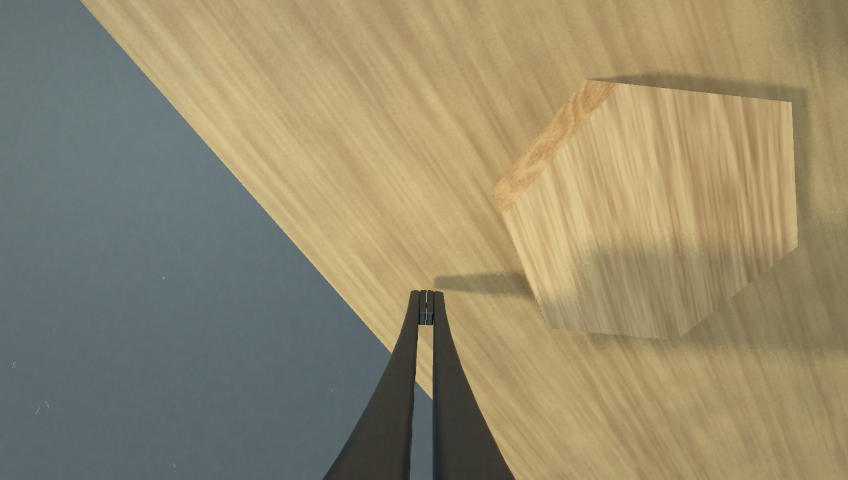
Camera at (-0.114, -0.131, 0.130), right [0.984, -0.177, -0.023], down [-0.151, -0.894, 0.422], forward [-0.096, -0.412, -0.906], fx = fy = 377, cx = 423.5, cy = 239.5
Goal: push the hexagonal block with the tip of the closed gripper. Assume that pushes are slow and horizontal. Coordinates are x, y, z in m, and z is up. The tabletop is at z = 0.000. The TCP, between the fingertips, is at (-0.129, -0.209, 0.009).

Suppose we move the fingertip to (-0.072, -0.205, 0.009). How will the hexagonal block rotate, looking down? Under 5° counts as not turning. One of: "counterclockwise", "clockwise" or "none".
counterclockwise

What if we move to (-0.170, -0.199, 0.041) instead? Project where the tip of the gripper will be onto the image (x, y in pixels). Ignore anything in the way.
(286, 347)

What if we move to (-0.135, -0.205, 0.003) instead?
(412, 280)

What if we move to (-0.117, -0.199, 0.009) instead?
(456, 267)

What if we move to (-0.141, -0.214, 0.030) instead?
(396, 347)

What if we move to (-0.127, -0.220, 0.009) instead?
(437, 318)
